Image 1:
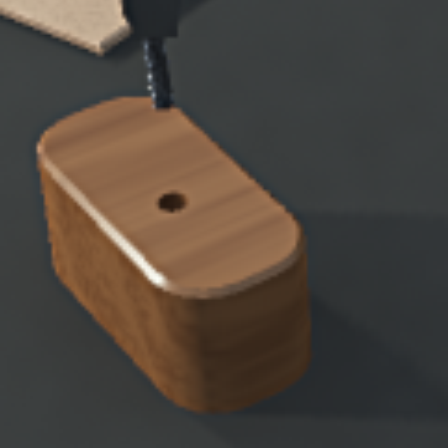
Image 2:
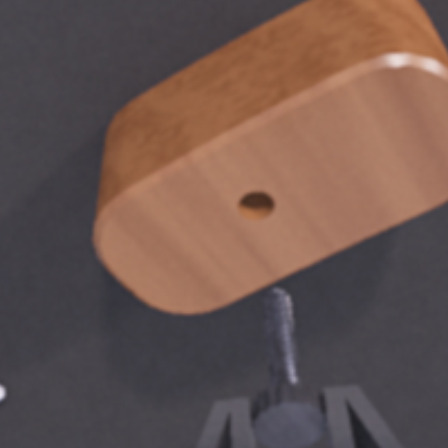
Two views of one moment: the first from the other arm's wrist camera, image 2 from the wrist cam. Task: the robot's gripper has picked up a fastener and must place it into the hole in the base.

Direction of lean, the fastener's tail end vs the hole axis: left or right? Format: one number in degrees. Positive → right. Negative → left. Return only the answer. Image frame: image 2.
0
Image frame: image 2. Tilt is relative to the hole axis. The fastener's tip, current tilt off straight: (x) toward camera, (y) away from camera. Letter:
y
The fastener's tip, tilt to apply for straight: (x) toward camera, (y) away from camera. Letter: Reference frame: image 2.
x
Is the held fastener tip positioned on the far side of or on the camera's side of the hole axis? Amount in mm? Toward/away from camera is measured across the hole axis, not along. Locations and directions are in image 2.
Far side, 0.2 mm
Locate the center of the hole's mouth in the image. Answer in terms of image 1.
(172, 202)
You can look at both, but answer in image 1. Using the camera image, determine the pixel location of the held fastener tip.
(163, 105)
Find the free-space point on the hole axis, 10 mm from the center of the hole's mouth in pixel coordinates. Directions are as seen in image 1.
(166, 147)
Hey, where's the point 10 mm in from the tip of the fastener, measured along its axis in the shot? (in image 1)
(154, 47)
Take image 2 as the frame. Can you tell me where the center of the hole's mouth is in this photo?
(256, 205)
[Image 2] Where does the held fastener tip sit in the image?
(275, 299)
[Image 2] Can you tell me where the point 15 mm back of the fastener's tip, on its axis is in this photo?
(287, 401)
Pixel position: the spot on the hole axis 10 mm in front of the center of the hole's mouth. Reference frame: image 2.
(262, 258)
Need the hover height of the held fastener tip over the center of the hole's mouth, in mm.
16.7 mm
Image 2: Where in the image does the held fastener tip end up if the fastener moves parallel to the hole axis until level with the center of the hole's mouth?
(264, 206)
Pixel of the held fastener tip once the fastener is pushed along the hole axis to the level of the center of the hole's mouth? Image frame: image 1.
(173, 197)
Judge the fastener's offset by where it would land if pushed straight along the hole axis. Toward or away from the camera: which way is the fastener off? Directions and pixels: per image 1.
Away from the camera
